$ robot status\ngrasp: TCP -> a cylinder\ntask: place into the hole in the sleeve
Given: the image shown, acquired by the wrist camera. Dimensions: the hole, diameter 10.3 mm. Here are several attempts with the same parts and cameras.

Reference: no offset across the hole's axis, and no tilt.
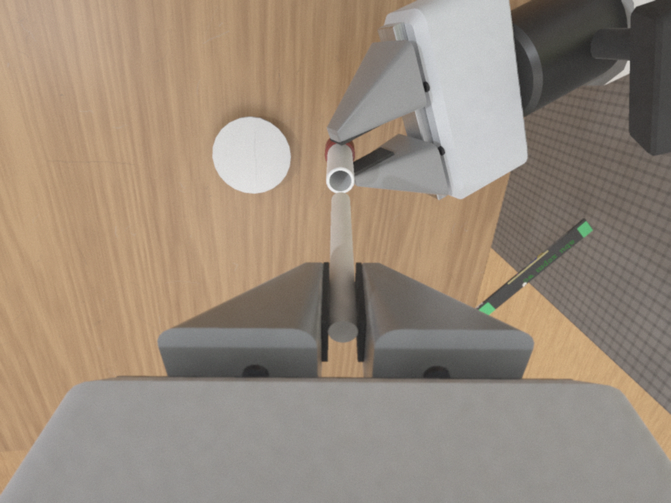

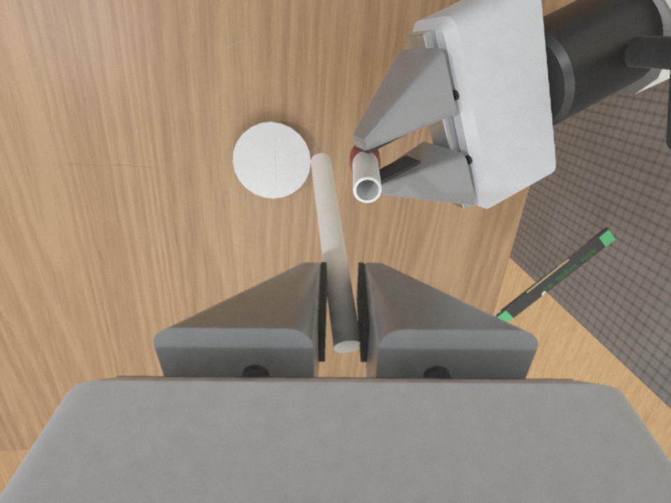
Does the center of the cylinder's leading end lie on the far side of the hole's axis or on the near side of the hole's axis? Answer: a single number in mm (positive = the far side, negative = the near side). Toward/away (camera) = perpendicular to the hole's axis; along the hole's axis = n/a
-21

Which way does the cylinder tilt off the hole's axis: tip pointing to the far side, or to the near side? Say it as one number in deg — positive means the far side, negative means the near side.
-20
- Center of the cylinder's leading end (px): x=320, y=161

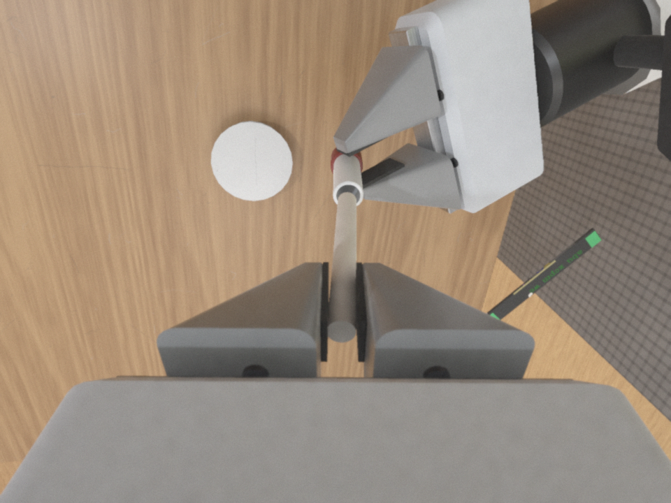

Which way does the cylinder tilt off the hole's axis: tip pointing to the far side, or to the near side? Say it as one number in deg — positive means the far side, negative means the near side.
0
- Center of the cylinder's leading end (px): x=347, y=200

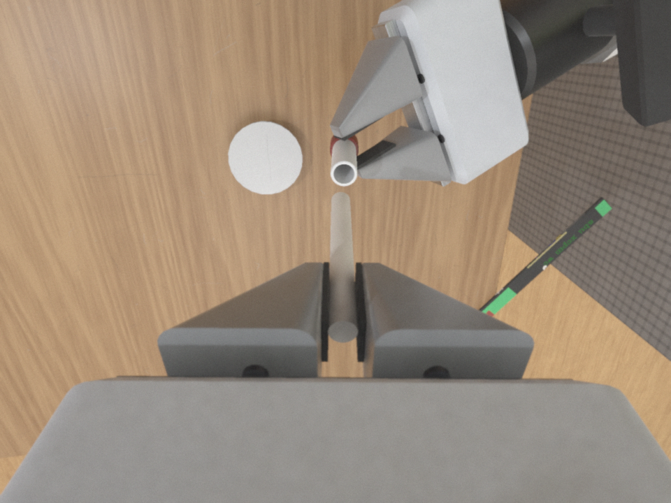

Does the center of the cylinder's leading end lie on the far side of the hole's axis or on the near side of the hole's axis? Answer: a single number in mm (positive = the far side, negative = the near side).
-2

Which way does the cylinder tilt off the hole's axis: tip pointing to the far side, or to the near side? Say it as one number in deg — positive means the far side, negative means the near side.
0
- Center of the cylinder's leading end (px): x=340, y=200

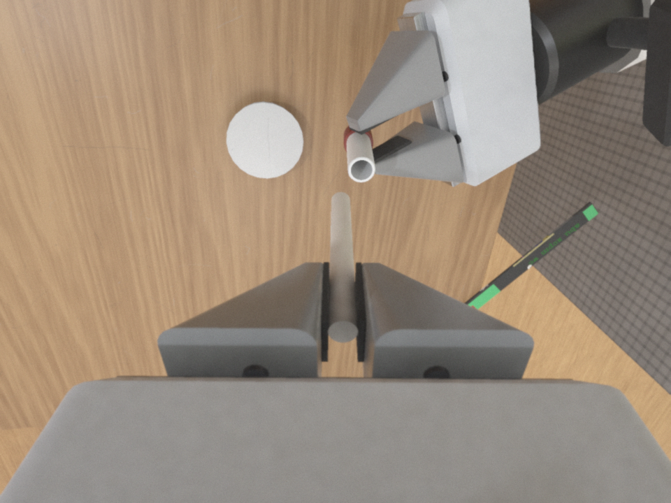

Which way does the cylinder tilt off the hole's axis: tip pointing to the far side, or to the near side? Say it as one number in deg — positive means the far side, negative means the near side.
3
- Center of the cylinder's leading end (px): x=340, y=200

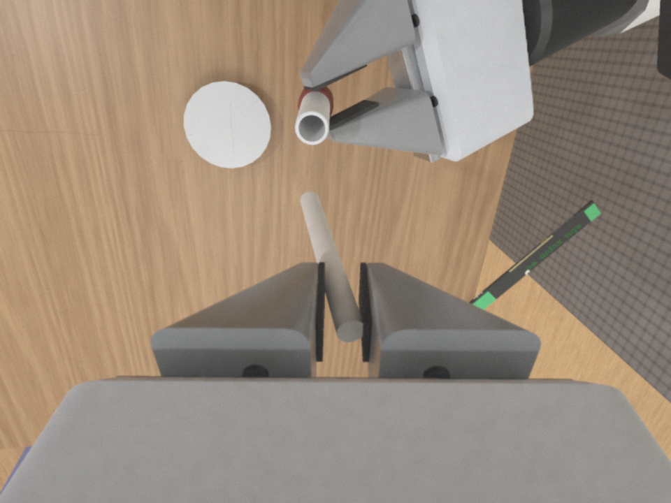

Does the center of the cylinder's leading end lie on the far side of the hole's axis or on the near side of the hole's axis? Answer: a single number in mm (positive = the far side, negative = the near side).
28
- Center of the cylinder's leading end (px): x=309, y=200

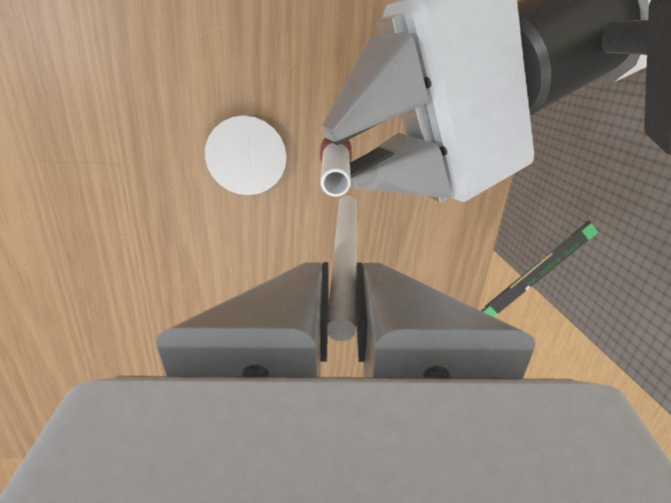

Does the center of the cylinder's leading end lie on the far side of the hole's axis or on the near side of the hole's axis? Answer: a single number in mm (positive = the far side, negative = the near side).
6

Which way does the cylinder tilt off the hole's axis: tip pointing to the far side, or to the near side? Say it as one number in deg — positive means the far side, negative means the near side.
2
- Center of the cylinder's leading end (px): x=347, y=204

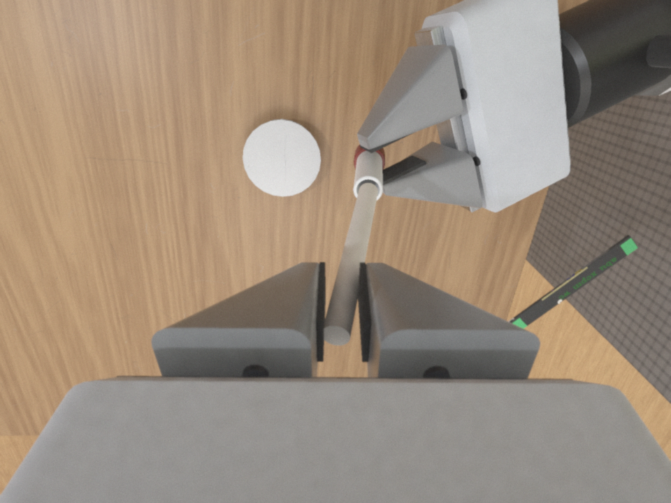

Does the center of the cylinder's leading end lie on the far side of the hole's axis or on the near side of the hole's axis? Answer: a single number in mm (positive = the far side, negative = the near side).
-5

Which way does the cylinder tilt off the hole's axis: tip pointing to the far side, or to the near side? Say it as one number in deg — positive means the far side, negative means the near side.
-5
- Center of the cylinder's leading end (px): x=368, y=191
